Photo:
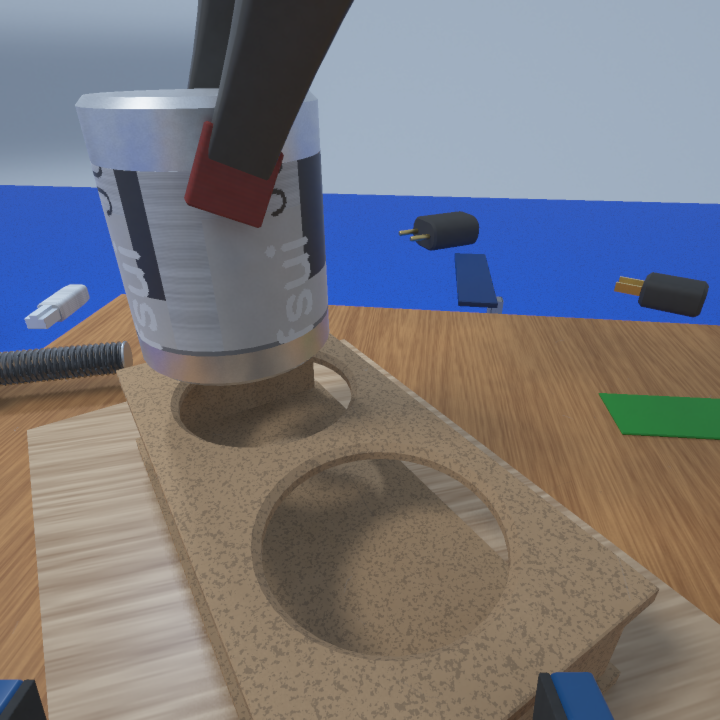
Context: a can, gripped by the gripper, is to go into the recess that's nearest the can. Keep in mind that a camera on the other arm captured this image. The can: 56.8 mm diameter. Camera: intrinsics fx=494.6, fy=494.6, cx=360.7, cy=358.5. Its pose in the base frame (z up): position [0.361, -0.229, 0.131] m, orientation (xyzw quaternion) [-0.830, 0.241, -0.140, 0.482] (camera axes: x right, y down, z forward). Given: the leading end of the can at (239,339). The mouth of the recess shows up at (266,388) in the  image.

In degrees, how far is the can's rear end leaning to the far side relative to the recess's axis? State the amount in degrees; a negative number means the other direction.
-1
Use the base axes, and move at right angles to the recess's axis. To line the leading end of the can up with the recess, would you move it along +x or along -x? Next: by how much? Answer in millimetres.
+x, 7 mm
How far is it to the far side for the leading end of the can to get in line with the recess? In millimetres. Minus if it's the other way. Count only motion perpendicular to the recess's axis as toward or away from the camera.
1
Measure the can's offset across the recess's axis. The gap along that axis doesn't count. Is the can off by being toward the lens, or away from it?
Toward the lens, 1 mm.
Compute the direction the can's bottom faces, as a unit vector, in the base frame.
[0.02, 0.00, -1.00]
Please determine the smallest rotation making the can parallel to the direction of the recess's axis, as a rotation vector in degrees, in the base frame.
[0, 1, 0]
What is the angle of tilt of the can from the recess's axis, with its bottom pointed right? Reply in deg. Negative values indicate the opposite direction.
1
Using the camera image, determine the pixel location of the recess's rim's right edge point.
(349,377)
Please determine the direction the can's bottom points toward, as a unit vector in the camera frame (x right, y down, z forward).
[0.01, 0.86, 0.51]
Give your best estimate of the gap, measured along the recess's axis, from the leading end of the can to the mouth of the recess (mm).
20 mm
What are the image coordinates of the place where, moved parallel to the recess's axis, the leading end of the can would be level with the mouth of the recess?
(246,392)
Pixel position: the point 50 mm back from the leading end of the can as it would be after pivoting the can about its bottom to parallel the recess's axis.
(216,172)
